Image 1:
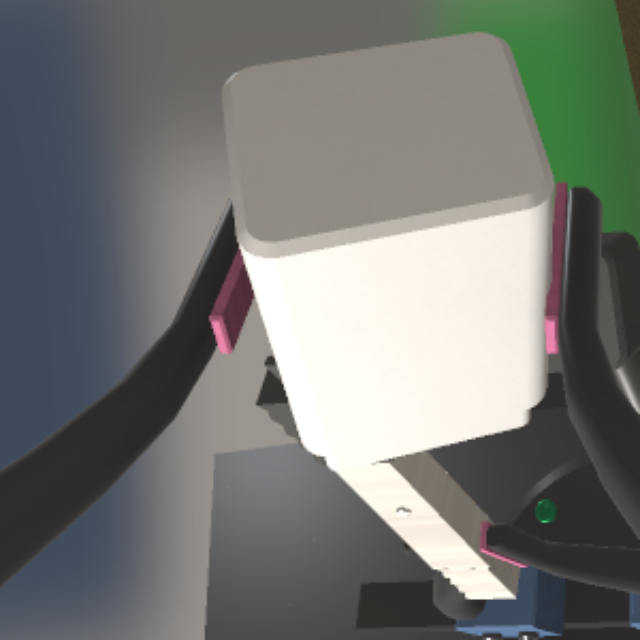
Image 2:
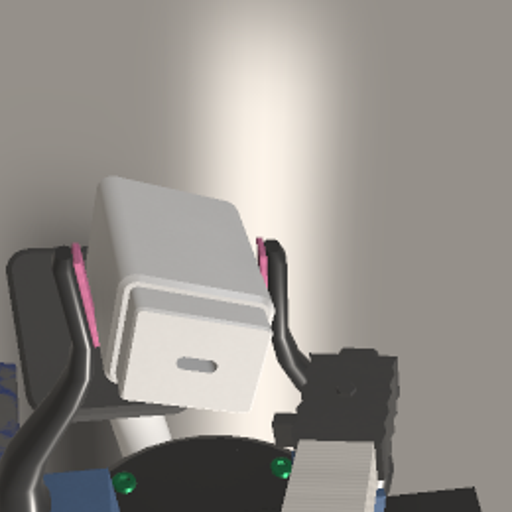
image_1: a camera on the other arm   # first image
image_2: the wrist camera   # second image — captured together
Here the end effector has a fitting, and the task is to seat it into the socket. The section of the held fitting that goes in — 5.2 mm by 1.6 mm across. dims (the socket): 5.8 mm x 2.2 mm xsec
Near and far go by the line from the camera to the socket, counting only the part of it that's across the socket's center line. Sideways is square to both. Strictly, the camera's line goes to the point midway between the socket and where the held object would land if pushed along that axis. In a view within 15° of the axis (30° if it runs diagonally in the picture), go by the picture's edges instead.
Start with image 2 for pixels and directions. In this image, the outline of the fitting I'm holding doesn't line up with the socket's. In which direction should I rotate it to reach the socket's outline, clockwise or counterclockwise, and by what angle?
Clockwise, 21.6°.

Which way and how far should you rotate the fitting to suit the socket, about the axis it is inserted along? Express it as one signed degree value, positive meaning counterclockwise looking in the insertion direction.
-21.6°

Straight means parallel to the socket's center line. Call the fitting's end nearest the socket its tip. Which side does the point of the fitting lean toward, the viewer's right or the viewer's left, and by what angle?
The viewer's right, 20.5°

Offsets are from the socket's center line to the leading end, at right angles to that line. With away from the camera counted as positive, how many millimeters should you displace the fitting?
8.9 mm

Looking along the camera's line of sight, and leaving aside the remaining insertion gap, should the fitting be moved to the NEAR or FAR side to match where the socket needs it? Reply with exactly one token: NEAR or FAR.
FAR

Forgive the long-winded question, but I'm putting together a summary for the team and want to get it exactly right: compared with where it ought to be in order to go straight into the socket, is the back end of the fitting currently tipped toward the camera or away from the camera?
Toward

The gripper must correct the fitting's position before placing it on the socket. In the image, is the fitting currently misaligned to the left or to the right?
To the right

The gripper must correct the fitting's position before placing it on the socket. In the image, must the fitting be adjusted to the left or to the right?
To the left

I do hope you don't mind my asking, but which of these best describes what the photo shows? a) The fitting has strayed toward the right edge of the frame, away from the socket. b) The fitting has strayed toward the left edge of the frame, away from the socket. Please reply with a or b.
a
